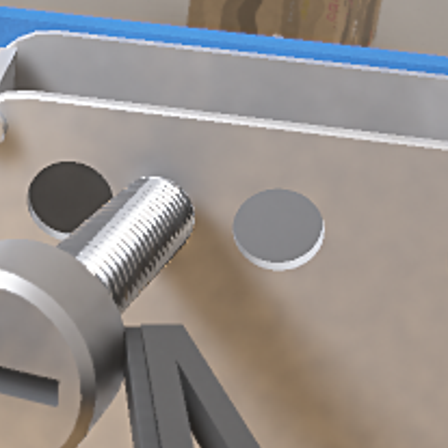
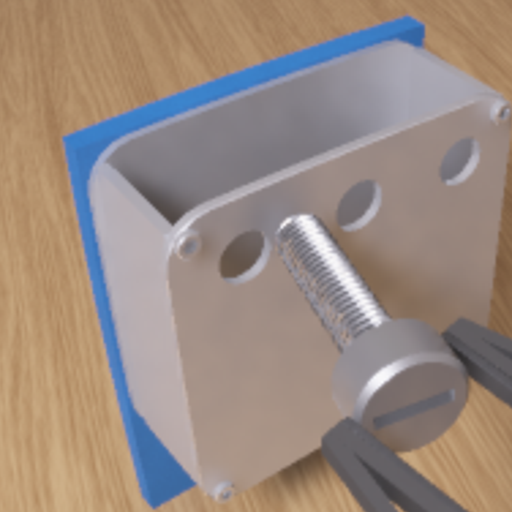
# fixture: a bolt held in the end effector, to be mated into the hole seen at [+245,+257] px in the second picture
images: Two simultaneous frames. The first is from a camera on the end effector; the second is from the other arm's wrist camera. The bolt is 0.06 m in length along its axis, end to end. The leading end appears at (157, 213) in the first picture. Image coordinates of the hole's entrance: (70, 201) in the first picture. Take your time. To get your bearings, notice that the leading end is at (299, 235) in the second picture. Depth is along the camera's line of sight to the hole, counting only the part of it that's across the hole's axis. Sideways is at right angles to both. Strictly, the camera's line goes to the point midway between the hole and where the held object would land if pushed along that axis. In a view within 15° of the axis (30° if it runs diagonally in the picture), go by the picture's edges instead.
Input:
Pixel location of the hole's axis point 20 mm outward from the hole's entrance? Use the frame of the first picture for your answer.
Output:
(55, 260)
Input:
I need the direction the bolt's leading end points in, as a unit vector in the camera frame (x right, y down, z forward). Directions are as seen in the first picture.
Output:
[0.42, -0.17, 0.89]
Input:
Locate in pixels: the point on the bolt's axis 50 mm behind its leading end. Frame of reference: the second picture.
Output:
(392, 375)
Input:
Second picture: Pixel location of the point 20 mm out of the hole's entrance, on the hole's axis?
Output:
(299, 306)
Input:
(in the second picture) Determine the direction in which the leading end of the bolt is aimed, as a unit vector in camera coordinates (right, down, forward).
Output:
[-0.46, -0.59, 0.66]
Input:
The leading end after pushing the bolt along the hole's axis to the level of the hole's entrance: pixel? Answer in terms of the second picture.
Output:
(294, 231)
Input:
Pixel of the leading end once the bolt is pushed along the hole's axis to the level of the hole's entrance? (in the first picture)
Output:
(157, 209)
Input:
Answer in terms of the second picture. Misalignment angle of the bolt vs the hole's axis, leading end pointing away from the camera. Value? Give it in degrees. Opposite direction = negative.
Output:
12.5
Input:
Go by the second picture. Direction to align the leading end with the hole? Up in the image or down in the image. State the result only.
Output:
Down
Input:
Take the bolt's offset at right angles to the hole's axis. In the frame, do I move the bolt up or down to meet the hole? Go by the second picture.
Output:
down
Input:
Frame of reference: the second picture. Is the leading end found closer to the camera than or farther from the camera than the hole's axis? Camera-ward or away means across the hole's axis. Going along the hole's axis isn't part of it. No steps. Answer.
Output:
Farther
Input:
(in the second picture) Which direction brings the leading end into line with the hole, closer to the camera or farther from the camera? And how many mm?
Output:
Closer, 6.7 mm
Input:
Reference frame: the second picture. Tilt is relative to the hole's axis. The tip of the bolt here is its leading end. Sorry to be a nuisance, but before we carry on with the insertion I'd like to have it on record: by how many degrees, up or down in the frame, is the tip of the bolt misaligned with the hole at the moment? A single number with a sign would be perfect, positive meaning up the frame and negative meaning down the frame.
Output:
+10.3°
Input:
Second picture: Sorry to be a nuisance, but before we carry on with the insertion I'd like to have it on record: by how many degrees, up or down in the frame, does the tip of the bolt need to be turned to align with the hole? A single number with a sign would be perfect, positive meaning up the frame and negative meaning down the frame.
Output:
-10.3°
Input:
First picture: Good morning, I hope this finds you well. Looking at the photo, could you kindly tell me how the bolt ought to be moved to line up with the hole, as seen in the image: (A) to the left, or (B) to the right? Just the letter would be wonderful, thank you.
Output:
A
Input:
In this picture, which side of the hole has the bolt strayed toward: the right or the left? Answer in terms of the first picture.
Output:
It has strayed toward the right.
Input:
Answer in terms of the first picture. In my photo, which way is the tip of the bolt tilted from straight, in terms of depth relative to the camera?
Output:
Away from the camera
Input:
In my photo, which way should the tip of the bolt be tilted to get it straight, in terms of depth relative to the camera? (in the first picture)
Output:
Toward the camera
